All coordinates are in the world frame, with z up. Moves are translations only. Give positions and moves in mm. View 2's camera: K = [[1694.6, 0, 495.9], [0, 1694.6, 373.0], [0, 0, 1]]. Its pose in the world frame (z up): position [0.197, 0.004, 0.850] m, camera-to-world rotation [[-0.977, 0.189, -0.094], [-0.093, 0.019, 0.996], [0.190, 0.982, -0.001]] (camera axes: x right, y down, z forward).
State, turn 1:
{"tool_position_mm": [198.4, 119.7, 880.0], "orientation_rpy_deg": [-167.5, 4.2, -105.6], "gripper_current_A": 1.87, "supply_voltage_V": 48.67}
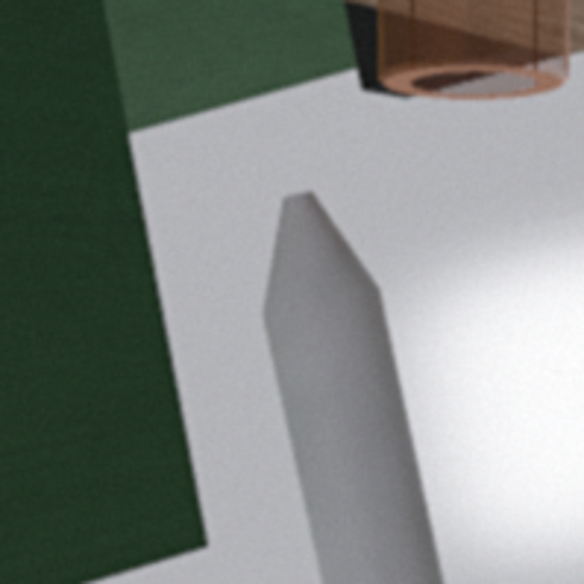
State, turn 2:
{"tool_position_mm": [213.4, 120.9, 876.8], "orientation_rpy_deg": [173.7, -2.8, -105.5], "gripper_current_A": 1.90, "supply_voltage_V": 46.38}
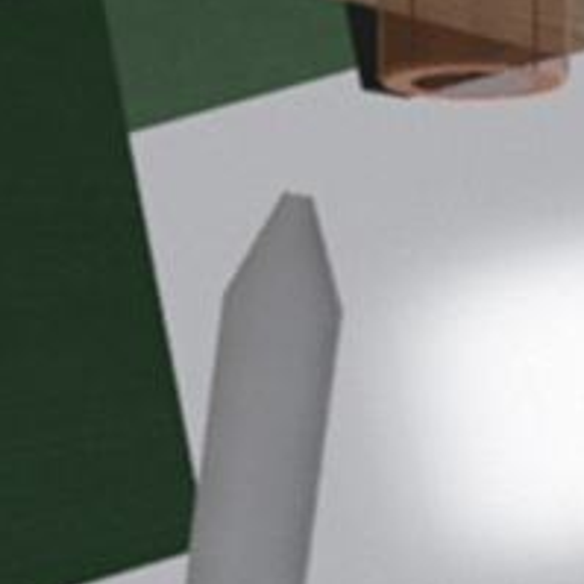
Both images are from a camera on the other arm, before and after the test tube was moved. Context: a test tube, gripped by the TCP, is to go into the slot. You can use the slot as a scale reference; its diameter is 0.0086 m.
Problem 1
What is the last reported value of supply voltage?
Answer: 46.38 V

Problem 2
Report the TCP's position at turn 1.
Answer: [198.4, 119.7, 880.0]

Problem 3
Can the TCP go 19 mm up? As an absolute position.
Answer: [213.4, 120.9, 895.8]
